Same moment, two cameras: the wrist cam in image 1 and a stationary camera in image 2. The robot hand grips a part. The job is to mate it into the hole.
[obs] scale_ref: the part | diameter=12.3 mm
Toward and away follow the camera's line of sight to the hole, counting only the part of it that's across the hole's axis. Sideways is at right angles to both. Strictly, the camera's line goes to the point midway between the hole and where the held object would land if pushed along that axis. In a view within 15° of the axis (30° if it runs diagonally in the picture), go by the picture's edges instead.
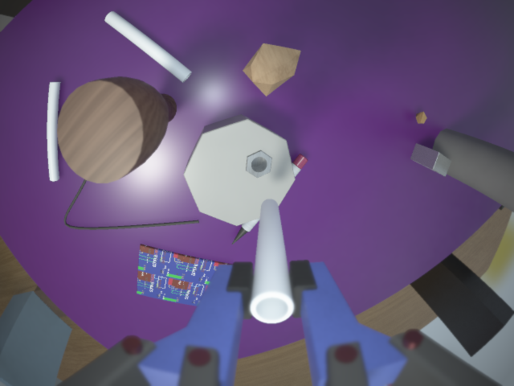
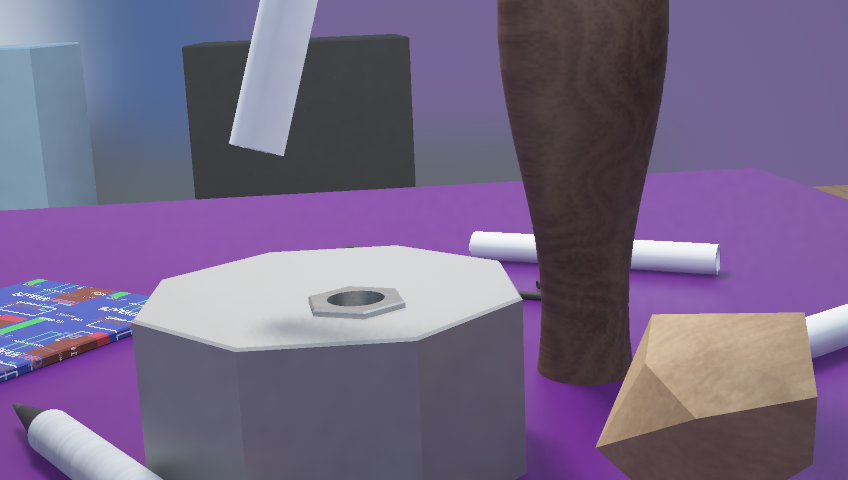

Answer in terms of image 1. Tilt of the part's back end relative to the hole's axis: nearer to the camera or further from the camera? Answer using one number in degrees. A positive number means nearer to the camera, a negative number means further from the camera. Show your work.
Tip at (269, 207)
50 mm back along its center line: (270, 234)
If it were straight, that would be at (291, 251)
The difference has a component of 21.5 px nearer to the camera
At about 1.45 px/mm, that's 21.5 / 1.45 = 14.8 mm
Its back end leans asin(14.8 / 50) = 17° that way, so its tip points further from the camera
=> 17
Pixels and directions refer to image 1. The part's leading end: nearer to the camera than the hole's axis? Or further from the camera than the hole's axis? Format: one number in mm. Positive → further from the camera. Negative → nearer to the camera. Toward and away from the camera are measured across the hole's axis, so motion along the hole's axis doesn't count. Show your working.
Image 1: tip at (269, 207), hole at (259, 164)
Image 2: tip at (256, 149), hole at (355, 298)
Let g be the gap along the axis, d the offset away from image 1's camera, and s the offset to the right in image 1
s ≈ -8.8 mm
In image 1 it looks 29.4 mm out along the axis: 0.36 g + 0.93 d + 0.06 s = 29.4
In image 2 it looks 34.4 mm out along the axis: 0.96 g - 0.05 d - 0.26 s = 34.4
Solving: g = 34.4 mm, d = 18.9 mm
=> 18.9
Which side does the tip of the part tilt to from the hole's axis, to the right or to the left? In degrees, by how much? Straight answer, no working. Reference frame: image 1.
Right, 6°
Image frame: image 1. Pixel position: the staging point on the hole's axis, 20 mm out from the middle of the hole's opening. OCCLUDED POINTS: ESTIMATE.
(264, 172)
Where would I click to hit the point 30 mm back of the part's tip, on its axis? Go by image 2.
(285, 17)
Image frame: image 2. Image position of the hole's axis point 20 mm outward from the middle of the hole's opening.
(350, 211)
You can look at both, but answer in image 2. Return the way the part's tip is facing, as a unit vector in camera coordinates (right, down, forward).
[-0.22, 0.98, 0.03]
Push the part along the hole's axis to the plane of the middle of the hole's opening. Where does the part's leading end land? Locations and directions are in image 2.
(267, 298)
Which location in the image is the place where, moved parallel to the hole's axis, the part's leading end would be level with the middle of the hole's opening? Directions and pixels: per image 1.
(260, 188)
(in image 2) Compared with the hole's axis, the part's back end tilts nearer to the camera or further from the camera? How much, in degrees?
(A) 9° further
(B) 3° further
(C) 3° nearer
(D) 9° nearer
A
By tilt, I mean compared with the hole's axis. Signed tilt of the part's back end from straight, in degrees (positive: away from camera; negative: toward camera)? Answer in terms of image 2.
+9°
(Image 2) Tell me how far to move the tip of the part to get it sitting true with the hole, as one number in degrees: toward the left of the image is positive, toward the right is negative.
-16°
